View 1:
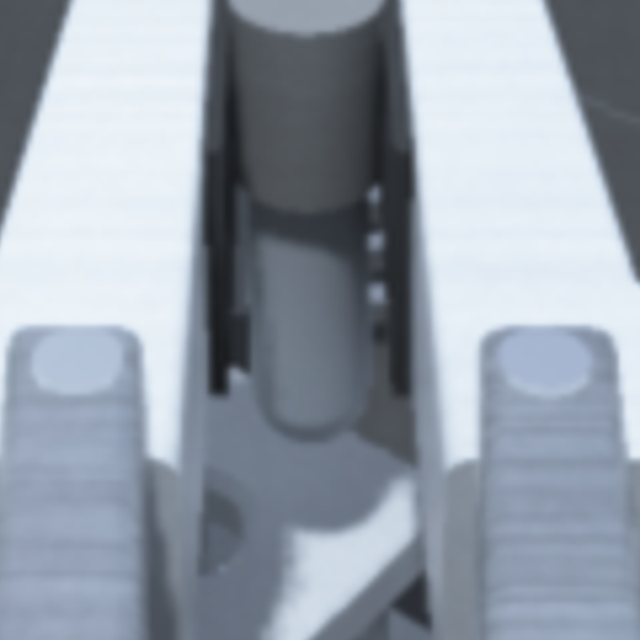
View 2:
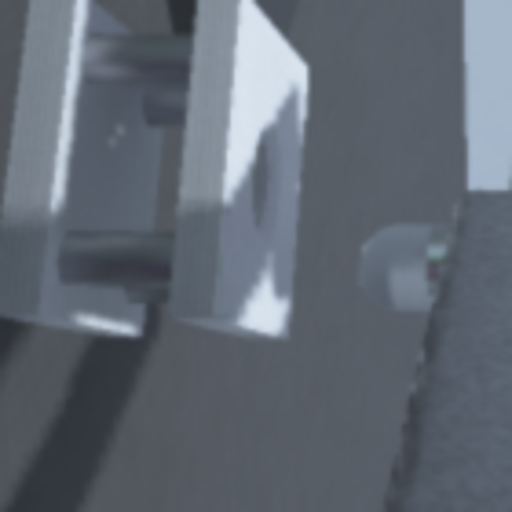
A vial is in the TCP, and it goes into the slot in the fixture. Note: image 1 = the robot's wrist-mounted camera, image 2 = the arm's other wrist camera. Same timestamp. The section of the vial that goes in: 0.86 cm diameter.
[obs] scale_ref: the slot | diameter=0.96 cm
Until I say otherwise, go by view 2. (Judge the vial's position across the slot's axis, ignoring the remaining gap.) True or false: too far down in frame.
True
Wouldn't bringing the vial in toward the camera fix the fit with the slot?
Yes
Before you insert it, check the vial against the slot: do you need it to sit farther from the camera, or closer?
Closer
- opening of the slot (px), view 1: (181, 519)
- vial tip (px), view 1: (310, 427)
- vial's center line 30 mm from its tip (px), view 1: (306, 73)
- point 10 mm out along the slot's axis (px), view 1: (177, 411)
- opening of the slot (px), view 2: (266, 181)
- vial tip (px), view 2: (359, 267)
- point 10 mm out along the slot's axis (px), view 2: (367, 182)
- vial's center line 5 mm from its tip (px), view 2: (408, 267)
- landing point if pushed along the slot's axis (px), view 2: (274, 265)
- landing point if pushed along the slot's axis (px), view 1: (311, 520)
